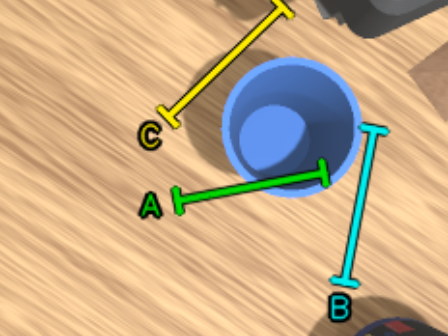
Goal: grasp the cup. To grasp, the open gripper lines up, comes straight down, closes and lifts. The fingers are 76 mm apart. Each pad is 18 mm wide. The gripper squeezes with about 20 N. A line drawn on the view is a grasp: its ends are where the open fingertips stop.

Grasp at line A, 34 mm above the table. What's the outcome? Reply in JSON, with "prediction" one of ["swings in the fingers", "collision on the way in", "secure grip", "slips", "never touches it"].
{"prediction": "collision on the way in"}
